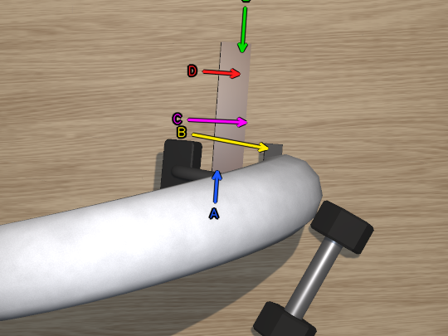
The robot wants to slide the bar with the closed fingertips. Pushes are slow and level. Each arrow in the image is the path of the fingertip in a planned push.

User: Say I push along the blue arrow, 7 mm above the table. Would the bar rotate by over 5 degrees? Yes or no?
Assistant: No
